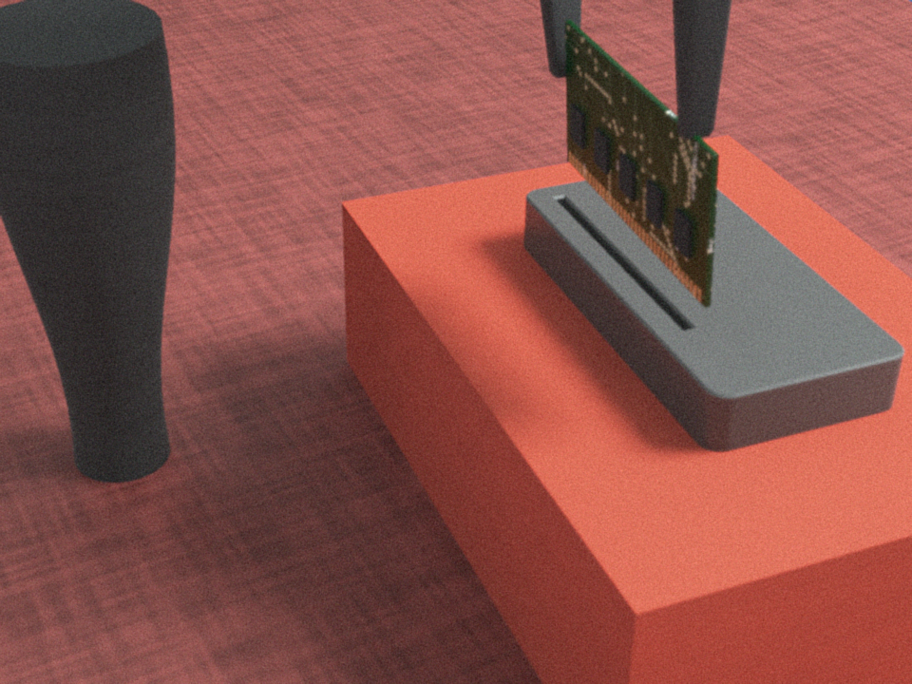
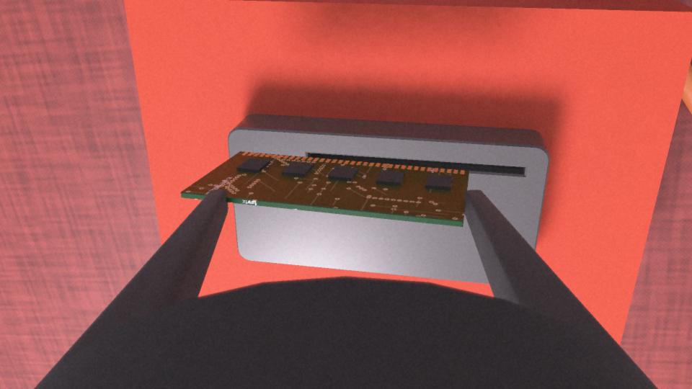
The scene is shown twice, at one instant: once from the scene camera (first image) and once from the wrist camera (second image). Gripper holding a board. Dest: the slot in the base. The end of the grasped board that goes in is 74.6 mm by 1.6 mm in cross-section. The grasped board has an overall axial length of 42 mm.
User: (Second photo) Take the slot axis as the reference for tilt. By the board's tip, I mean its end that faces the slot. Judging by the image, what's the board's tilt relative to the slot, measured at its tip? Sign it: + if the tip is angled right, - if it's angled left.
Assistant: 4°
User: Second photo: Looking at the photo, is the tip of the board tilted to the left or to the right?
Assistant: To the right.
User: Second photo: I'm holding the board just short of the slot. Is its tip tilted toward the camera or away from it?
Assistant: Away from the camera.
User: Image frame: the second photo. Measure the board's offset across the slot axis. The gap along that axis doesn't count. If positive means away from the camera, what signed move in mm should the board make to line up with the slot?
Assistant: +2 mm
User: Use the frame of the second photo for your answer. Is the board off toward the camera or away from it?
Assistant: toward
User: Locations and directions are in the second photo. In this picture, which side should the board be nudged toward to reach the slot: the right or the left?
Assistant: It should be nudged toward the right.
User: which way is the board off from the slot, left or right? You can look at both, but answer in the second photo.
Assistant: left
